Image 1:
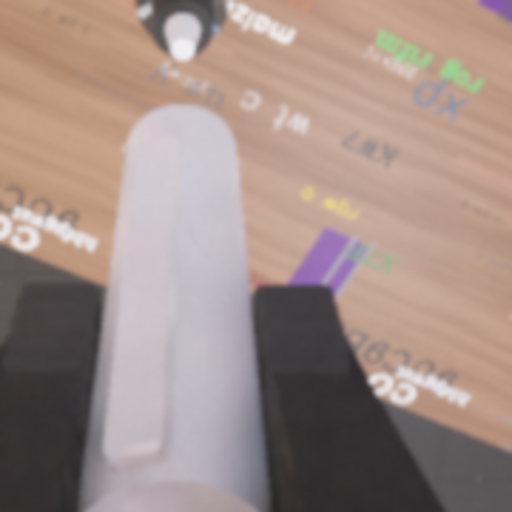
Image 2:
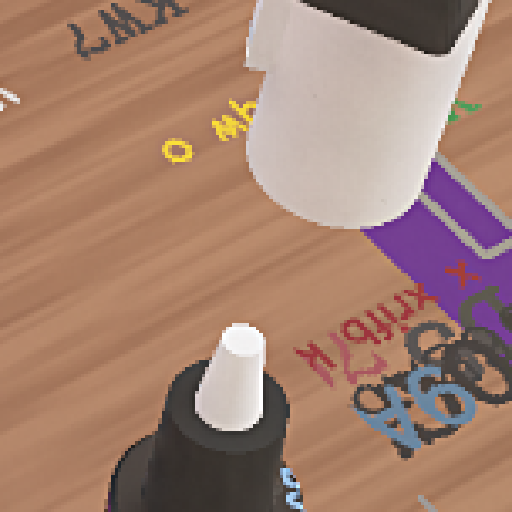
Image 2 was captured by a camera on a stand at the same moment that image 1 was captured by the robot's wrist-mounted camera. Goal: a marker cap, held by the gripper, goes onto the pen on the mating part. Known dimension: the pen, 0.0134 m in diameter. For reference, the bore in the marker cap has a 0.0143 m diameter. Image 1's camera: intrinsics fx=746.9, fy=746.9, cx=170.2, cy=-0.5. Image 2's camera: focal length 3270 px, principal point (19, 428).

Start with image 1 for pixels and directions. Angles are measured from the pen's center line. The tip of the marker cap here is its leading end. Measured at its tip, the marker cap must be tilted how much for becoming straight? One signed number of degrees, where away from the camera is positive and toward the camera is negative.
+3.4°

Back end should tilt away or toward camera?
toward

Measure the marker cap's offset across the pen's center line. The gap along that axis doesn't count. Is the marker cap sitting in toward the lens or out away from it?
out

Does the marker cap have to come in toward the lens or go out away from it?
in

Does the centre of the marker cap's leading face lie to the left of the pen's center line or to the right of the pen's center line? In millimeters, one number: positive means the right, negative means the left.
-0.4

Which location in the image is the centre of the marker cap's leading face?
(181, 150)

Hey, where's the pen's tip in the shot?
(182, 49)

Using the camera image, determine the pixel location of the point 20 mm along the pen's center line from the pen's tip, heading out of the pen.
(183, 100)

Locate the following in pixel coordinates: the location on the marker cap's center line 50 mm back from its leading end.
(175, 481)

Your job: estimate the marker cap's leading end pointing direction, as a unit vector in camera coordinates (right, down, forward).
[0.02, -0.39, 0.92]

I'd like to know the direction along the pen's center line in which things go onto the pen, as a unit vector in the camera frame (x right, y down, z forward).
[0.01, -0.33, 0.94]

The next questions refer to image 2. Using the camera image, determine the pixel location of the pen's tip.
(243, 340)

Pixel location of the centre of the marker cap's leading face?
(334, 161)

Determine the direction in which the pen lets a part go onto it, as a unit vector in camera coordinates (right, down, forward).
[-0.10, 0.63, 0.77]

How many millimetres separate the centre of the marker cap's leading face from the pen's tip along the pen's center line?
27.3 mm

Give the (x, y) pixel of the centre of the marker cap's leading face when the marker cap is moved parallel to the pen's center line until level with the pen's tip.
(285, 361)

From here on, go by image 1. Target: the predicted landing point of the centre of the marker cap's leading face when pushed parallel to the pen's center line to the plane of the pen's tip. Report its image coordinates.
(180, 72)

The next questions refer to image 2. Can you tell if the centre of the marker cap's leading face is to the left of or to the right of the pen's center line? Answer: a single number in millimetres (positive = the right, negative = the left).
4.4

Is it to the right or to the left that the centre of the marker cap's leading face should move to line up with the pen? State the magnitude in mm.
left, 4.4 mm
